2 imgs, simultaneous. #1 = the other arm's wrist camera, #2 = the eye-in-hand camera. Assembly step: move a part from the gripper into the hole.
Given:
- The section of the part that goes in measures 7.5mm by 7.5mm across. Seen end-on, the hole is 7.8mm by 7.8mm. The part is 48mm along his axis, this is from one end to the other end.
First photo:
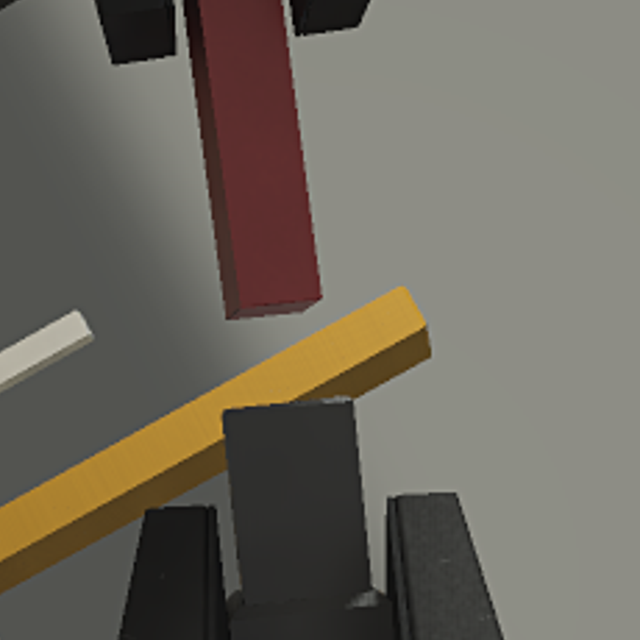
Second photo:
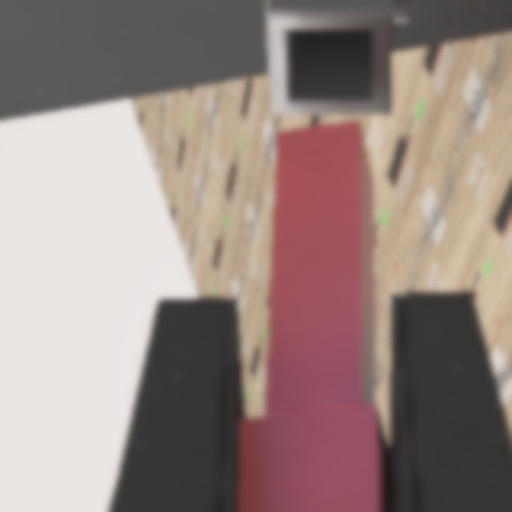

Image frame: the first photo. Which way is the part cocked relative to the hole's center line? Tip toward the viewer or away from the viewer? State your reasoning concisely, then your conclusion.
If it were straight, the part would be seen about 93° from end-on
It's seen about 97° from end-on
Its back end leans 97 - 93 = 4° away from the viewer, so its tip points toward the viewer
Answer: toward

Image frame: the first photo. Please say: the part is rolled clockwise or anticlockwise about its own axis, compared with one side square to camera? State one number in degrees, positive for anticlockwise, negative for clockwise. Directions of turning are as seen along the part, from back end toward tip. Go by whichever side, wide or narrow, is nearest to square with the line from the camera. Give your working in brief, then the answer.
Across its tip, its midline runs from [233, 314] to [312, 306]
Square to the camera, that would run from [232, 316] to [314, 304]
So it's rolled about 13° anticlockwise
Answer: 13

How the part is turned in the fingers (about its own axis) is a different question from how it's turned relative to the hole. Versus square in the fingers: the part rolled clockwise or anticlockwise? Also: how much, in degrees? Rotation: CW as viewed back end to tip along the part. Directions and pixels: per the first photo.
anticlockwise, 10 degrees

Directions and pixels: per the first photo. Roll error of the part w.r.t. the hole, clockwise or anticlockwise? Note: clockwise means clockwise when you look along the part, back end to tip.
anticlockwise

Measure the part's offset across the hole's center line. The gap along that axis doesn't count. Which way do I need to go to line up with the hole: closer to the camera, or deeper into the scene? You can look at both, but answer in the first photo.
Closer to the camera.

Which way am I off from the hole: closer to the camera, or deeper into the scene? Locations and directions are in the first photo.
Deeper into the scene.

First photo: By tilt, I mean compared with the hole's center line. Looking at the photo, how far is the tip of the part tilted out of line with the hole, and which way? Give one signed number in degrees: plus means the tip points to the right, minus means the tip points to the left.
2°

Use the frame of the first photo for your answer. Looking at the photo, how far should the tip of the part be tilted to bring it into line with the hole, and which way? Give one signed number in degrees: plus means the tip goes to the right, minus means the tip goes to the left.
-2°
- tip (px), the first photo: [273, 310]
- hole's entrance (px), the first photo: [284, 402]
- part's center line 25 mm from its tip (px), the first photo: [235, 33]
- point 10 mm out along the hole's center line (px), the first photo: [272, 289]
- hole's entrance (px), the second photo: [330, 66]
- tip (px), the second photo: [325, 155]
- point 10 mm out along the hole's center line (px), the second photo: [325, 134]
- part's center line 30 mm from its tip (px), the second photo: [321, 417]
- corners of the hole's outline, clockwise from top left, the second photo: [285, 30], [373, 30], [372, 102], [288, 101]
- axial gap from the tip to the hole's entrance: 8.4 mm
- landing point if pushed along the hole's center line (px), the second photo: [329, 99]
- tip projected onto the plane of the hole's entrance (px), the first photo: [283, 402]

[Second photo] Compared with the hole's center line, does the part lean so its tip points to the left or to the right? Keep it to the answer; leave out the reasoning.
left

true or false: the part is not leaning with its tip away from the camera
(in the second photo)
true

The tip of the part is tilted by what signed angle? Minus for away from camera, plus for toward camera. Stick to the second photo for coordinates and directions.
+4°
